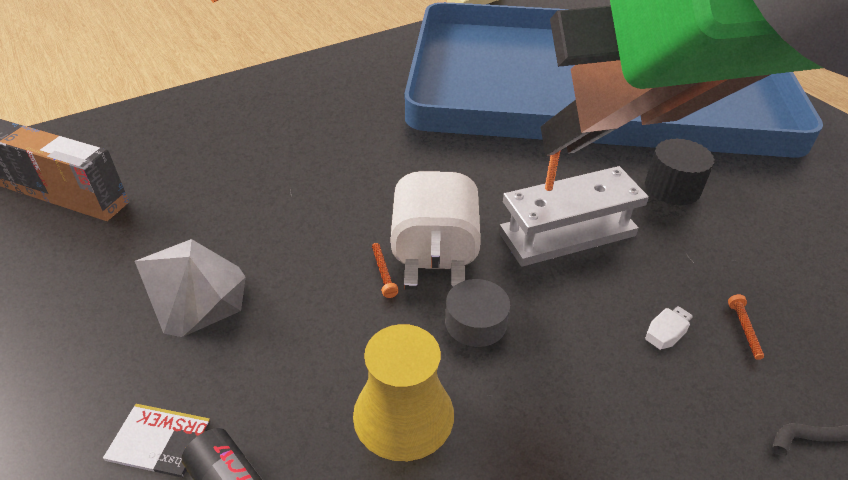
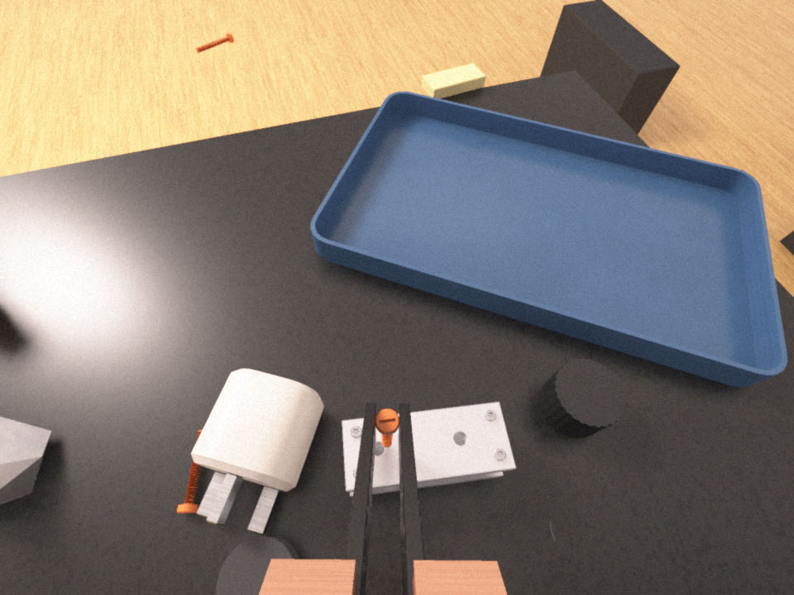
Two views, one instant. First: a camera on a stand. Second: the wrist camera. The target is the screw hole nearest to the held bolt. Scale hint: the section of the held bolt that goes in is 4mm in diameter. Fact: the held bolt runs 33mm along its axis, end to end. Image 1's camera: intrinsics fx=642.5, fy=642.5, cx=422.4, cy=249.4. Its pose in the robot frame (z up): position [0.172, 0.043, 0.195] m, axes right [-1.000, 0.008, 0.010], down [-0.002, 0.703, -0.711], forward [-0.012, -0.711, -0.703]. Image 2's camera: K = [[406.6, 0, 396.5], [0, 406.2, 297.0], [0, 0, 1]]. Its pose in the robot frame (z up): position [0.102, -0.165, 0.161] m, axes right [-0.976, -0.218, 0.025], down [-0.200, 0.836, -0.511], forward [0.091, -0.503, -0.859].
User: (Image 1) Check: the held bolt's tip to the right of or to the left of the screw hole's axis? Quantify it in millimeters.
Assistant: 3 mm right

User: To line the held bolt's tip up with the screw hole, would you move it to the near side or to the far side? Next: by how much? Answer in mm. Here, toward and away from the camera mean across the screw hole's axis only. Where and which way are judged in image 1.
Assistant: 2 mm to the near side

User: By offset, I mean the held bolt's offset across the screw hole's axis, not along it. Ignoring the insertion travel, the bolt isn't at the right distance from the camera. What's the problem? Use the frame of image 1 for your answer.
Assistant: It's too far from the camera.
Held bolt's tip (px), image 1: (548, 188)
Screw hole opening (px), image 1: (540, 202)
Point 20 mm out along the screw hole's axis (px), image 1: (546, 169)
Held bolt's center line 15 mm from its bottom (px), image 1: (553, 163)
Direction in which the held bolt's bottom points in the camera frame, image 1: [-0.01, 0.71, 0.70]
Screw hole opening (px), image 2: (378, 448)
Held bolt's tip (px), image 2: (387, 442)
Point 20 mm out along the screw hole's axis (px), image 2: (377, 437)
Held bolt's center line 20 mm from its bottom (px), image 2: (387, 430)
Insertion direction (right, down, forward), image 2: [-0.03, 0.51, 0.86]
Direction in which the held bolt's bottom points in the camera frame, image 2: [-0.03, 0.51, 0.86]
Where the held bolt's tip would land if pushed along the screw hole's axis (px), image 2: (386, 446)
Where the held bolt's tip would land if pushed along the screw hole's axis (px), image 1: (546, 200)

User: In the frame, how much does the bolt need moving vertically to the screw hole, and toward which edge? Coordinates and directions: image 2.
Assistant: 1 mm, toward the bottom edge

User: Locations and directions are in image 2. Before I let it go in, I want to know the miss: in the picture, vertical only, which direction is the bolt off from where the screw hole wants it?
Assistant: Up
